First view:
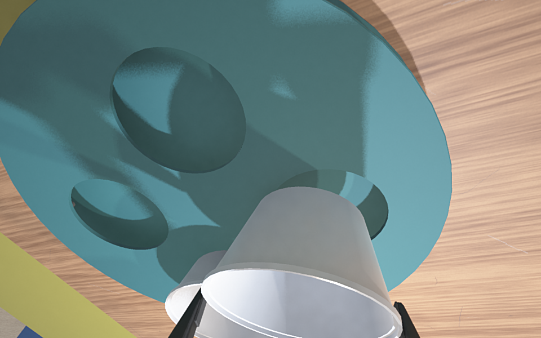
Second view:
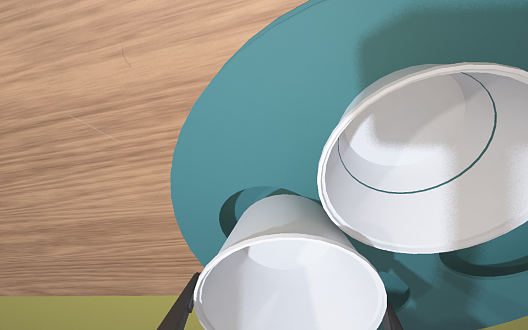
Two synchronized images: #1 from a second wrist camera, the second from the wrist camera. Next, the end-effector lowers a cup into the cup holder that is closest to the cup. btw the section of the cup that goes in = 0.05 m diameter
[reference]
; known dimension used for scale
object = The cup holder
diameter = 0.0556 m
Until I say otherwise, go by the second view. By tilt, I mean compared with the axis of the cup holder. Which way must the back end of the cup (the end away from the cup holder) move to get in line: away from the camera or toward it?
Away from the camera
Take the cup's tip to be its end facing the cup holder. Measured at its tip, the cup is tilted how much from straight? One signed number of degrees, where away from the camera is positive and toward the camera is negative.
+8°
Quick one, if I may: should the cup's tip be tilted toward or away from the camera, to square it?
Toward
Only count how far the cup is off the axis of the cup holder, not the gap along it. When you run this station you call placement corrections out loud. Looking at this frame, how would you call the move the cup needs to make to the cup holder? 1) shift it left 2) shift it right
1
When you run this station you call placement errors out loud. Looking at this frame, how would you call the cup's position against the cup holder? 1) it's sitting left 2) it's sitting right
2
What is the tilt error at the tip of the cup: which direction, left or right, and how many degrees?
Left, 5°
